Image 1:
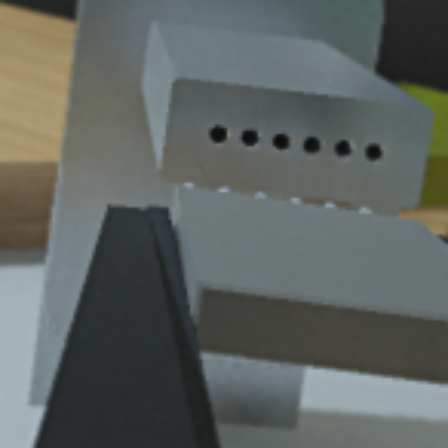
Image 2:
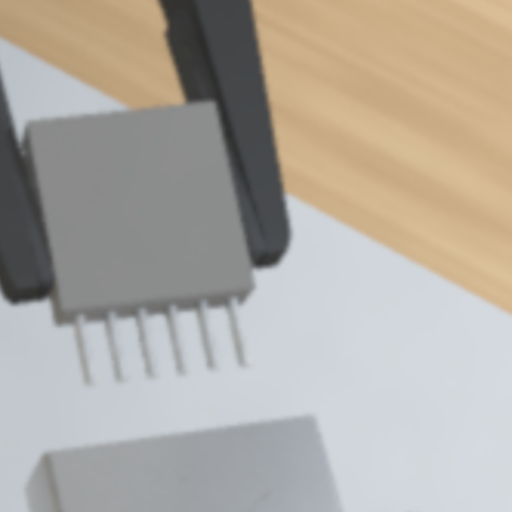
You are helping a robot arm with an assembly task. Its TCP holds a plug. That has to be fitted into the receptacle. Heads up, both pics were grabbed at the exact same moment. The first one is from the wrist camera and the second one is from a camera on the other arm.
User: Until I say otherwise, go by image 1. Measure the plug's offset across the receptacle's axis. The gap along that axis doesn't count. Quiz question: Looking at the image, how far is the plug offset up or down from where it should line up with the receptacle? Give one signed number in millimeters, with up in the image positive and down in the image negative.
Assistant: -3.0 mm

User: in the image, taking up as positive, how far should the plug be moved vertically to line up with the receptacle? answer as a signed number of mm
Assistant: +3.0 mm

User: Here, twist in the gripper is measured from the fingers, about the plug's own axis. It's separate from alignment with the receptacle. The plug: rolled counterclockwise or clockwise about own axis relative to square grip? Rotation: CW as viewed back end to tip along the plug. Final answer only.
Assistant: Clockwise

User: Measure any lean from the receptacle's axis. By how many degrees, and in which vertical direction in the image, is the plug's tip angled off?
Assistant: 4° down

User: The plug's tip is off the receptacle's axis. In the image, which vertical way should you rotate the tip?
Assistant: Up
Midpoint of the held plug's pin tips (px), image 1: (277, 201)
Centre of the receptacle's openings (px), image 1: (297, 144)
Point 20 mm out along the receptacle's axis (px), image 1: (347, 205)
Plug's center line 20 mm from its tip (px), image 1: (324, 273)
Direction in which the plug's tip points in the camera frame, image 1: [-0.04, -0.04, 1.00]
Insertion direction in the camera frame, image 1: [-0.06, -0.11, 0.99]
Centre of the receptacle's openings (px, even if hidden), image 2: (166, 453)
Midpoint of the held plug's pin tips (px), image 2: (168, 375)
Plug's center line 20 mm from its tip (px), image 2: (135, 212)
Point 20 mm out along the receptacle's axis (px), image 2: (123, 286)
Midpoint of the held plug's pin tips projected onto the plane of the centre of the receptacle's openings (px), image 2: (190, 460)
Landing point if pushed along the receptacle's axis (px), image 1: (259, 171)

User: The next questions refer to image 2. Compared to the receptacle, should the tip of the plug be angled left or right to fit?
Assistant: Right.

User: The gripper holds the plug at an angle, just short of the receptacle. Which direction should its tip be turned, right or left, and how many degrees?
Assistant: Right, 3 degrees
